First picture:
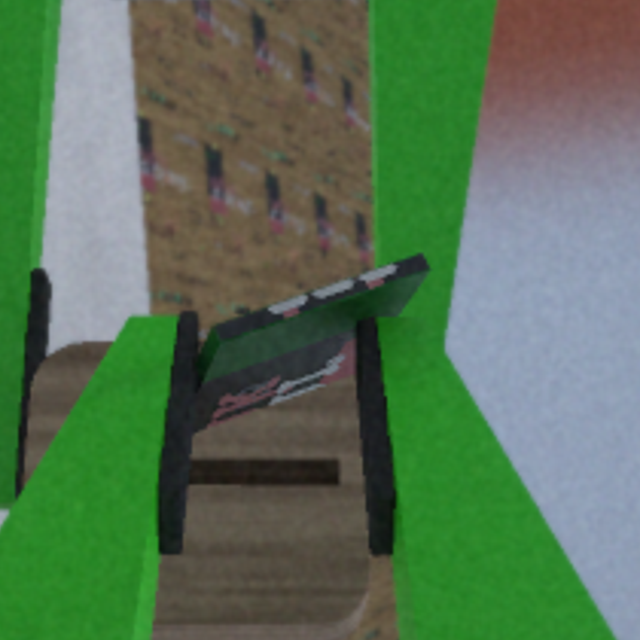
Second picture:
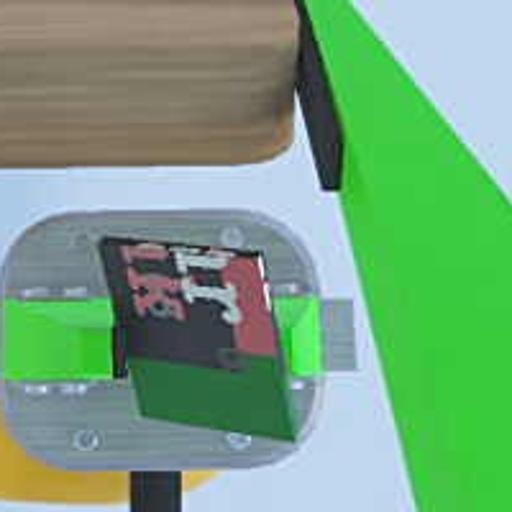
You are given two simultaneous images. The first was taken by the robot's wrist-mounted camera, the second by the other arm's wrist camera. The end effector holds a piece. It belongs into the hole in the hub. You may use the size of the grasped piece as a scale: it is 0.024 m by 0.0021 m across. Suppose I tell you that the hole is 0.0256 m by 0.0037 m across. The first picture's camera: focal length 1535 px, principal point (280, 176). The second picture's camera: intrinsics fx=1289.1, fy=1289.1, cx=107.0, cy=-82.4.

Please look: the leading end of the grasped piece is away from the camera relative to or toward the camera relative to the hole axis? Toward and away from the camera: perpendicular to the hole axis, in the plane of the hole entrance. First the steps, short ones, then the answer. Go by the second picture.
The second picture: leading end at (177, 247), hole at (154, 92)
The first picture: leading end at (265, 398), hole at (242, 471)
Let g be the gap along the axis, d the offset away from the second picture's camera, and s the offset to the right in the second picture
s ≈ 3.2 mm
In the second picture it looks 21.0 mm out along the axis: 0.87 g - 0.49 d + 0.01 s = 21.0
In the first picture it looks 8.3 mm out along the axis: 0.29 g - 0.96 d - 0.03 s = 8.3
Solving: g = 23.1 mm, d = -1.8 mm
Answer: toward

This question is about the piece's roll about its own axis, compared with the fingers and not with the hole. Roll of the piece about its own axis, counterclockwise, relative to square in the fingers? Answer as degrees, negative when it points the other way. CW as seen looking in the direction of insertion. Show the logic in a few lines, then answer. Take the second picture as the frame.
Across its leading end, its midline runs from (99, 239) to (260, 255)
Square in the fingers, that would run from (92, 262) to (264, 231)
So it's rolled about 24° counterclockwise
Answer: +24

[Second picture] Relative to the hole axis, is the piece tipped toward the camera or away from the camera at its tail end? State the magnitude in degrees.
1 deg away

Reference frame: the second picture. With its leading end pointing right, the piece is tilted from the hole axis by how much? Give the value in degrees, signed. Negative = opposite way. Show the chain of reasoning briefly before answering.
Leading end at (177, 247)
30 mm back along its center line: (216, 414)
If it were straight, that would be at (176, 419)
The difference has a component of 39.6 px right
At about 6.88 px/mm, that's 39.6 / 6.88 = 5.8 mm
Its tail end leans asin(5.8 / 30) = 11° that way, so its leading end points left
Answer: -11

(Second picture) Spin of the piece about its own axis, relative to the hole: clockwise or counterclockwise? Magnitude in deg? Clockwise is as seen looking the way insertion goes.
24 deg counterclockwise

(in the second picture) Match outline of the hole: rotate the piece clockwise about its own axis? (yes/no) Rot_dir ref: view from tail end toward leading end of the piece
yes
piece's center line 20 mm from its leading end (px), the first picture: (300, 338)
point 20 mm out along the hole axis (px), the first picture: (239, 422)
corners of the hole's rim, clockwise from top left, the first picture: (145, 457), (339, 458), (339, 485), (144, 484)
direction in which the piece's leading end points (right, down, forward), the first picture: [-0.20, 0.45, 0.87]
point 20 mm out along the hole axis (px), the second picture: (154, 220)
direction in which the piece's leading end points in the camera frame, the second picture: [-0.21, -0.91, -0.37]
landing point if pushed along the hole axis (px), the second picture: (178, 99)
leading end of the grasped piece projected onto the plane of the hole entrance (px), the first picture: (266, 456)
